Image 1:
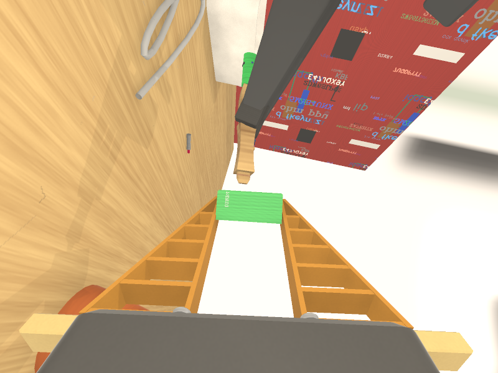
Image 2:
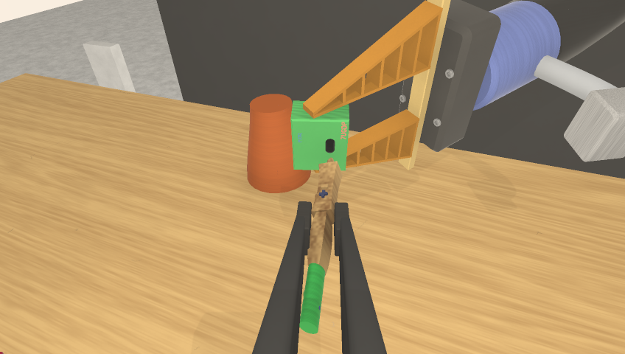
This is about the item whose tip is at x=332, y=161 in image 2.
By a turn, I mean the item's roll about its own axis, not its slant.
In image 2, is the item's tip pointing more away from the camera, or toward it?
Away
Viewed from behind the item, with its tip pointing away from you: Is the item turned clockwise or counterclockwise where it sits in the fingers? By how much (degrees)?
18 deg counterclockwise
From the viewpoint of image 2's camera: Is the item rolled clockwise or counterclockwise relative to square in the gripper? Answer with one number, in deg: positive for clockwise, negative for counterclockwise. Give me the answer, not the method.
-18
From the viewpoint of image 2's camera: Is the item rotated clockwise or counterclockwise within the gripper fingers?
Counterclockwise
